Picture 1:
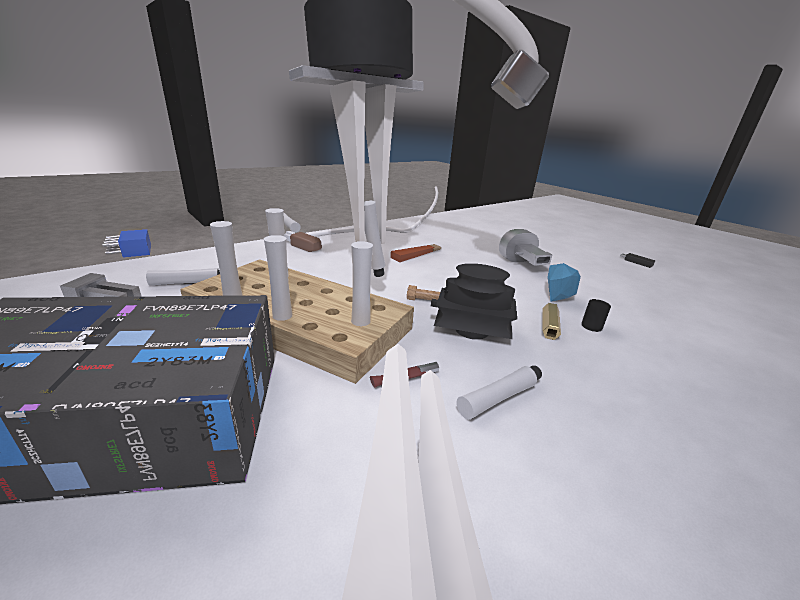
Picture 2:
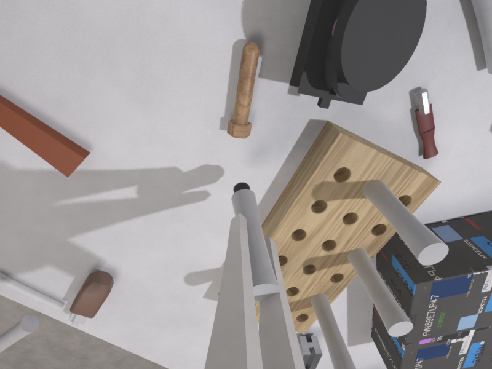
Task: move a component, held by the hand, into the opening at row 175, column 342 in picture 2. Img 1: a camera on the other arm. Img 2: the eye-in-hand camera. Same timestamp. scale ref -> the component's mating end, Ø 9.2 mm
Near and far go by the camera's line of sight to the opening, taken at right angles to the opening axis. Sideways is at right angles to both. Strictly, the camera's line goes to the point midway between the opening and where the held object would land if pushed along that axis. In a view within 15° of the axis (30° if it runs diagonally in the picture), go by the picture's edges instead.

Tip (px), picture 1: (379, 274)
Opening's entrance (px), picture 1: (379, 307)
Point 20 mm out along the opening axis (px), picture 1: (380, 282)
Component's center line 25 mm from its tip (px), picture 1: (374, 247)
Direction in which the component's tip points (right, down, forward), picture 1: [0.12, 0.85, 0.51]
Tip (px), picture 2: (241, 188)
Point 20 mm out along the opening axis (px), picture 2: (357, 193)
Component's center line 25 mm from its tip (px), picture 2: (248, 221)
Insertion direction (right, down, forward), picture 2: [-0.10, -0.51, 0.86]
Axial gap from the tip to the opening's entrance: 1 mm
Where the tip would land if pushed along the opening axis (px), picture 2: (241, 187)
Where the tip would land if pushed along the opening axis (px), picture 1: (379, 275)
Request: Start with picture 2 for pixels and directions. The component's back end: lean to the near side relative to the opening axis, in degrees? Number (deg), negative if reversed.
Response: -11
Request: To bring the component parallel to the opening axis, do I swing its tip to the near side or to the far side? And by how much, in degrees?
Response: 11 degrees to the far side
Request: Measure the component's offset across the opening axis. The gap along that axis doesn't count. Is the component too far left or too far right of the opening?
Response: left
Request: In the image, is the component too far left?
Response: Yes
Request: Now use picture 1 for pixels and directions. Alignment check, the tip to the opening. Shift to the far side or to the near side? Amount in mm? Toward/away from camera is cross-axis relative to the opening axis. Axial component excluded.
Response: 58 mm to the near side
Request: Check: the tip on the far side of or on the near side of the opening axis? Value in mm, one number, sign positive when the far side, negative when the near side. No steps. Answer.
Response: 58
